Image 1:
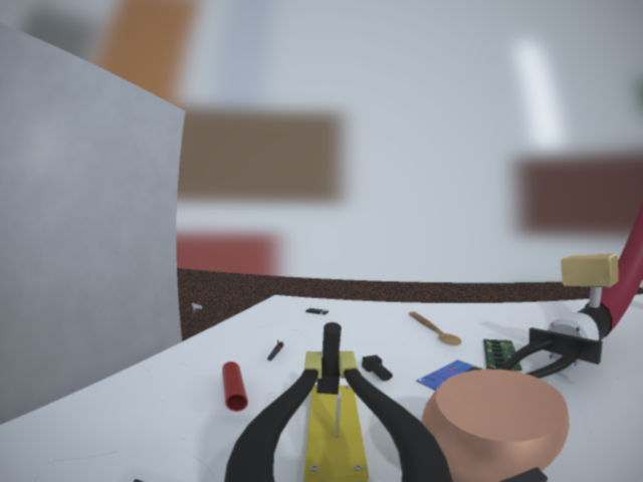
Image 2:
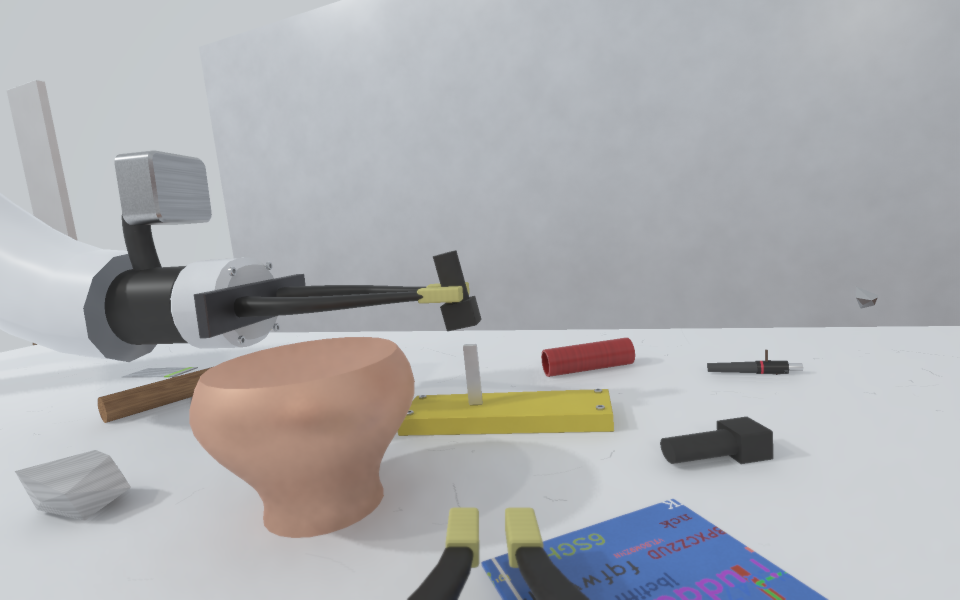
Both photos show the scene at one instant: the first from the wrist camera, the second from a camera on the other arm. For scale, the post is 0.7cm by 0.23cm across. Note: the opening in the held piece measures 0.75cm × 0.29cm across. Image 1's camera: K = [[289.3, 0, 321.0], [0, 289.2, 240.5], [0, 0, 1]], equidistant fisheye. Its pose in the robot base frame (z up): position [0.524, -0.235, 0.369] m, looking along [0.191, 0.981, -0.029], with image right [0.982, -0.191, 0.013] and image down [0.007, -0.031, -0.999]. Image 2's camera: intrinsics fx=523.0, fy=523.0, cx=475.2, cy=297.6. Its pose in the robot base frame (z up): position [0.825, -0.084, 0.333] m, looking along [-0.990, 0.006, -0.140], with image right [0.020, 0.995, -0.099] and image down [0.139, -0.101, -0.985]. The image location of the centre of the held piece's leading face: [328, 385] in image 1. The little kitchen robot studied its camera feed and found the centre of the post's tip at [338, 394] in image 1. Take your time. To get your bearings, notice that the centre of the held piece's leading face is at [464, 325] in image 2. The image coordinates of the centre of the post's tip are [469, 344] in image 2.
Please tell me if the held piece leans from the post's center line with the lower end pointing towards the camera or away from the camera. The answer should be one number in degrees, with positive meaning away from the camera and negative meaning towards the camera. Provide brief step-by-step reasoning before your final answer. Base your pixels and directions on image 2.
If it were straight, the held piece would be seen about 79° from end-on
It's seen about 79° from end-on
Its top leans 79 - 79 = 0°
=> 0
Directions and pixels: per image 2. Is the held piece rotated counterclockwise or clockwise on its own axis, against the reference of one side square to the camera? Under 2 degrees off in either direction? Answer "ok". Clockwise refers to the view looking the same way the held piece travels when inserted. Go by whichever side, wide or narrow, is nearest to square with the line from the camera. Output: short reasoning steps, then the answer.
Across its lower end, its midline runs from [449, 328] to [479, 322]
Square to the camera, that would run from [449, 330] to [479, 321]
So it's rolled about 18° clockwise
=> clockwise
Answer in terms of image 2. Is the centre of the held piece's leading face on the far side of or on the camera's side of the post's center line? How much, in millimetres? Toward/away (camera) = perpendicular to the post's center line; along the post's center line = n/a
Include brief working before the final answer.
Image 2: lower end at [464, 325], post at [469, 344]
Image 1: lower end at [328, 385], post at [338, 394]
Let g be the gap along the axis, d the offset away from image 2's camera, and s the offset to the right in image 2
s ≈ -1.7 mm
In image 2 it looks 9.9 mm out along the axis: 0.97 g + 0.23 d = 9.9
In image 1 it looks -6.3 mm across the axis (right is positive): -0.96 d - 0.28 s = -6.3
Solving: g = 8.5 mm, d = 7.1 mm
=> 7.1 mm to the far side
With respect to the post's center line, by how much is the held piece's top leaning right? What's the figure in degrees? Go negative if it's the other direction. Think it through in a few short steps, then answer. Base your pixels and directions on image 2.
Lower end at [464, 325]
30 mm back along its center line: [449, 270]
If it were straight, that would be at [458, 268]
The difference has a component of 9.6 px left
At about 1.95 px/mm, that's 9.6 / 1.95 = 4.9 mm
Its top leans asin(4.9 / 30) = 9° that way, so its lower end points right
=> -9
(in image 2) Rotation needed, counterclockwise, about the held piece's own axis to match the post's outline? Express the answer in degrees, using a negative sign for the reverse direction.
3
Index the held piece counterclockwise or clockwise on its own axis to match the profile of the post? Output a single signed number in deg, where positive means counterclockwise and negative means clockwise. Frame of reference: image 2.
3
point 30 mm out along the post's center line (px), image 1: [340, 350]
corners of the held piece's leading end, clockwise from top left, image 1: [318, 376], [338, 377], [338, 395], [316, 393]
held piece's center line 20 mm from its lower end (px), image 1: [330, 357]
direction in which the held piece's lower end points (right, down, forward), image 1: [-0.05, 0.98, 0.19]
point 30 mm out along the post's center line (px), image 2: [463, 286]
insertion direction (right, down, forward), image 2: [0.10, 0.99, 0.14]
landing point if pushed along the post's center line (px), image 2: [466, 341]
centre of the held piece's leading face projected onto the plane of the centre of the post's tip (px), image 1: [327, 397]
